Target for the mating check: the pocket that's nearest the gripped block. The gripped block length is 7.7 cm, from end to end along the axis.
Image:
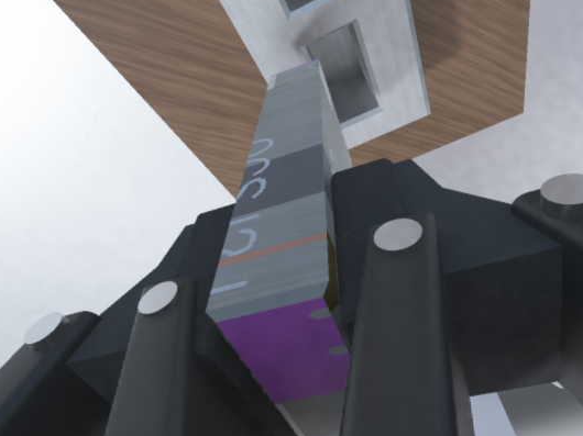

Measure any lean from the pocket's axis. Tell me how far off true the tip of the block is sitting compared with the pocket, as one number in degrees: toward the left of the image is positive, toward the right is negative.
-4.7°

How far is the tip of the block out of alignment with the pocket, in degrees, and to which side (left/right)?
4.7 degrees, right

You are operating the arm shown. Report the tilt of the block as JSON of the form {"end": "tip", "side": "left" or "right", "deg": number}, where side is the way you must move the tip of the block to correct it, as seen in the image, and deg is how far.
{"end": "tip", "side": "left", "deg": 4.7}

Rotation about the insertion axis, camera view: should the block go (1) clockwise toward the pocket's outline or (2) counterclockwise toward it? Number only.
2

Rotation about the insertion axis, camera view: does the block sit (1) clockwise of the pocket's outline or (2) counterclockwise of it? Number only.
1

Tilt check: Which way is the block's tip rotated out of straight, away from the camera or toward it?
The tip is rotated 19.9° away from the camera.

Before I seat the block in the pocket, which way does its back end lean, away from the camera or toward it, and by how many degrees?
Toward the camera, by 19.9 degrees.

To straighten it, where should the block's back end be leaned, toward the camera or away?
It should be leaned away from the camera.

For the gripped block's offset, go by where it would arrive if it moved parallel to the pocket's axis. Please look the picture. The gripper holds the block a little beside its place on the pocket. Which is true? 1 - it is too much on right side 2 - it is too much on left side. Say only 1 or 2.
2
